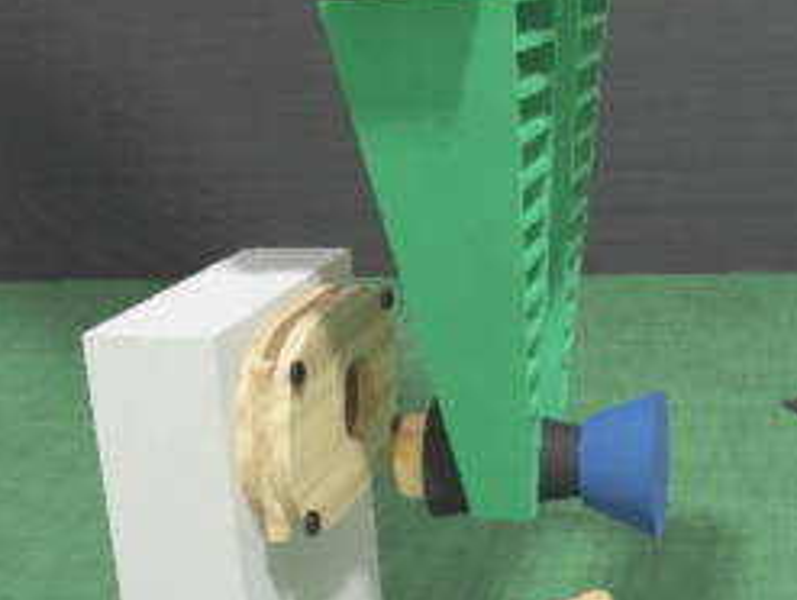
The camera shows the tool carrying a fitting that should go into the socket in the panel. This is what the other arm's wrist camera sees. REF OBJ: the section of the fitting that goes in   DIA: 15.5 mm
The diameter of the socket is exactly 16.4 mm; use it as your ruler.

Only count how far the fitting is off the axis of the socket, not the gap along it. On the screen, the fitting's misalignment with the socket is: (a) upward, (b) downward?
(b) downward
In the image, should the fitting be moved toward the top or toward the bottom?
Top
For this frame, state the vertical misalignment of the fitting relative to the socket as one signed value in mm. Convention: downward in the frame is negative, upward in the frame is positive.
-10 mm
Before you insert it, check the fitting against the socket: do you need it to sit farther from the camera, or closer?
Closer
